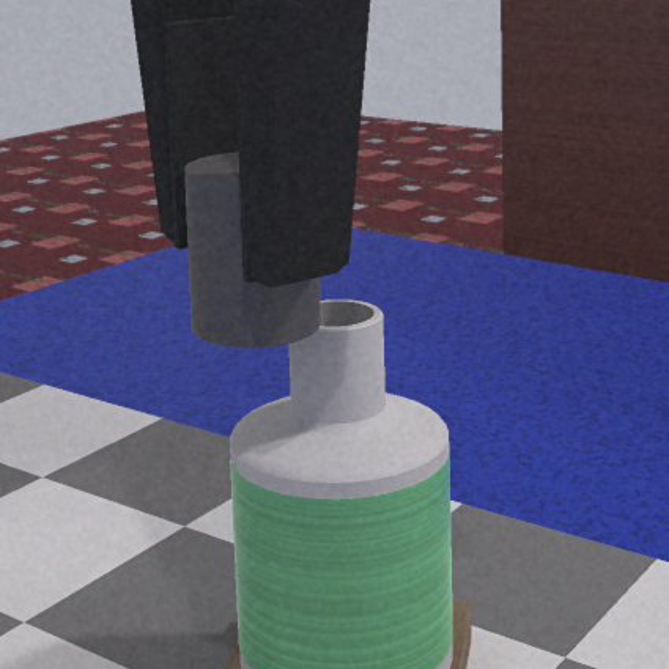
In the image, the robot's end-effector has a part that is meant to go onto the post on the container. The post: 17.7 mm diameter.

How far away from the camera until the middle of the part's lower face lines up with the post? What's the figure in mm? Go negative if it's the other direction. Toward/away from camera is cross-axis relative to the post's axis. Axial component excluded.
9
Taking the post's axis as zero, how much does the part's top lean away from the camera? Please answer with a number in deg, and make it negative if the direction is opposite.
-0.9
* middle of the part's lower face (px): [256, 325]
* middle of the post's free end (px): [335, 313]
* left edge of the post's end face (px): [287, 315]
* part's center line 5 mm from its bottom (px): [255, 298]
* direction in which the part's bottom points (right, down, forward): [0.02, 0.98, 0.19]
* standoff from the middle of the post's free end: 2 mm
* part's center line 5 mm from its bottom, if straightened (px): [255, 298]
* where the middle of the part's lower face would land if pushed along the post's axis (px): [256, 333]
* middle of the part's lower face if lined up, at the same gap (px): [335, 305]
